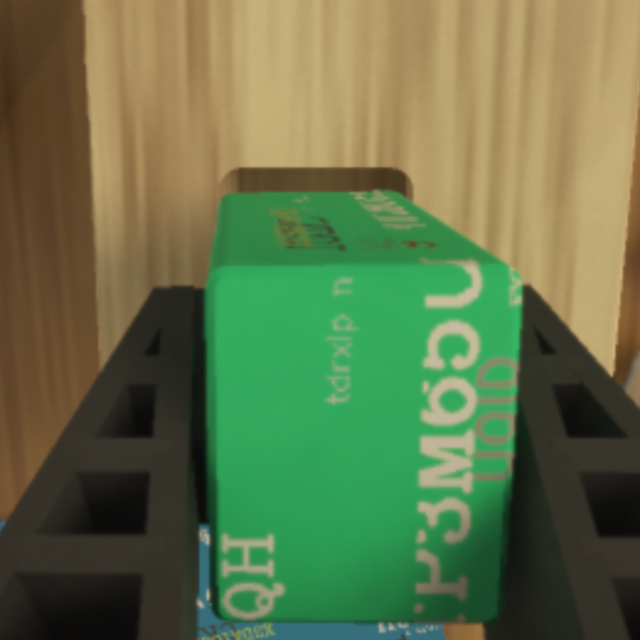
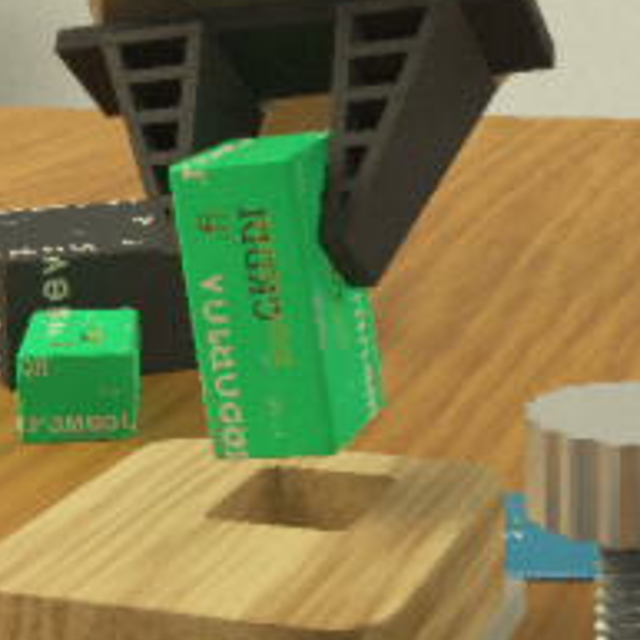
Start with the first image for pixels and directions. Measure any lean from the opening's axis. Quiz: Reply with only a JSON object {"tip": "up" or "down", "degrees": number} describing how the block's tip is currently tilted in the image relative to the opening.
{"tip": "down", "degrees": 2}
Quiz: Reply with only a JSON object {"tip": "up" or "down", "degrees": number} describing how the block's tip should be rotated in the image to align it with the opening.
{"tip": "up", "degrees": 2}
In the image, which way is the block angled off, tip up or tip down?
Tip down
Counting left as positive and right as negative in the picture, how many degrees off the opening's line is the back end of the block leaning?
-7°
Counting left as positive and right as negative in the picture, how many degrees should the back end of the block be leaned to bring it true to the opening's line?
7°
